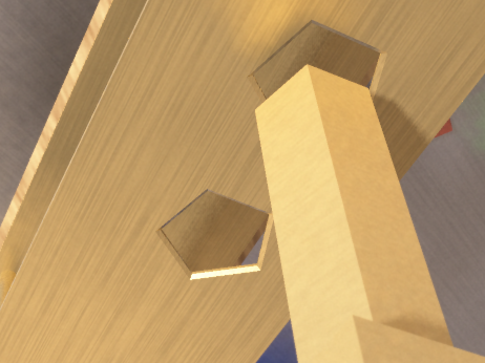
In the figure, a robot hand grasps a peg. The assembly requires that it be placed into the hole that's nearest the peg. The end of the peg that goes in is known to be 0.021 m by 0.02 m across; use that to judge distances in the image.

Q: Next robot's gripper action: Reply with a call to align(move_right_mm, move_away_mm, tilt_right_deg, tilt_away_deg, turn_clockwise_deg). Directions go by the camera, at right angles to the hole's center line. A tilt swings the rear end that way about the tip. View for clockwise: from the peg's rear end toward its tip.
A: align(2.0, 0.0, -3, -2, 0)
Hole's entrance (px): (318, 84)
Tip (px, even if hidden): (311, 110)
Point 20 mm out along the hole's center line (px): (328, 142)
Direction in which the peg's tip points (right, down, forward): [0.01, -0.70, 0.71]
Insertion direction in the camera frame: [0.07, -0.68, 0.73]
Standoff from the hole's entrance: 8.7 mm
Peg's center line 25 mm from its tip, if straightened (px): (324, 189)
